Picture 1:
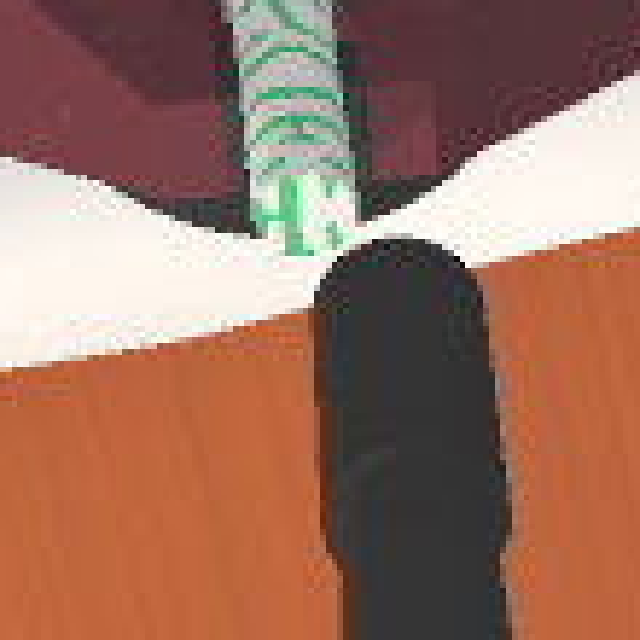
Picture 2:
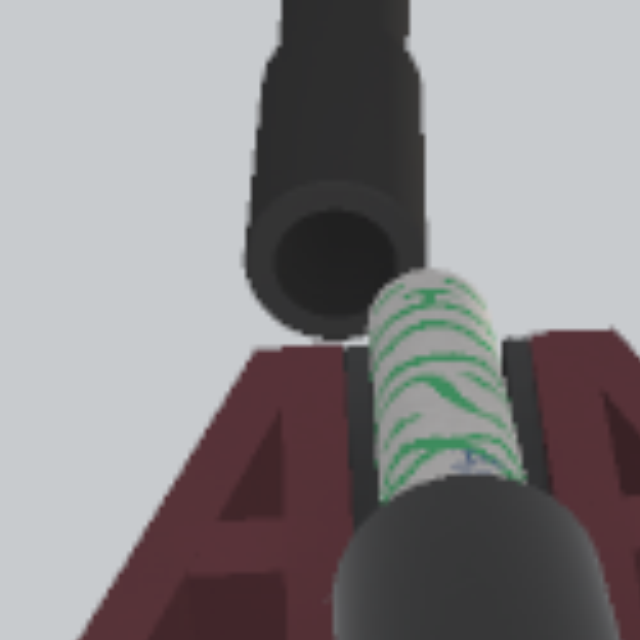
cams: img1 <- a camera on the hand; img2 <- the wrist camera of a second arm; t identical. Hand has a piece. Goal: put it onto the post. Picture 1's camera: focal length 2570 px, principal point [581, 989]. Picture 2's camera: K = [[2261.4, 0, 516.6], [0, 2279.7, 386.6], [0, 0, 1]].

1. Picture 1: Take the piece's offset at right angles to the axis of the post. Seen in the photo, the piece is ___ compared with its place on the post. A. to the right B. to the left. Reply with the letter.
A
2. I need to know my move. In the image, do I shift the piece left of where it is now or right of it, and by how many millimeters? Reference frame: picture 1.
Left of it, 5.3 mm
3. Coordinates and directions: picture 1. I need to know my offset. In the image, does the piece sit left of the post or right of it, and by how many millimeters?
Right of it, 5.3 mm
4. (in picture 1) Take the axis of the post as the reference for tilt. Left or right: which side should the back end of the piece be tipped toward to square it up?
Right
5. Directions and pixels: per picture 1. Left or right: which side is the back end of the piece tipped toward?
Left
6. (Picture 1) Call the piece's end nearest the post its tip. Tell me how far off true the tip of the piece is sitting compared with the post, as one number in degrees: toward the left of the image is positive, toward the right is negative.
-2°
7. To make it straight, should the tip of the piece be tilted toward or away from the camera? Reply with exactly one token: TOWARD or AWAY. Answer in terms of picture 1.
TOWARD
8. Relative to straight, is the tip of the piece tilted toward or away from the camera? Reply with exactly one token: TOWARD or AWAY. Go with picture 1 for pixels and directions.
AWAY
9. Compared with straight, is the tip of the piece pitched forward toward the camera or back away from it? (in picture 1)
The tip is pitched back away from the camera.
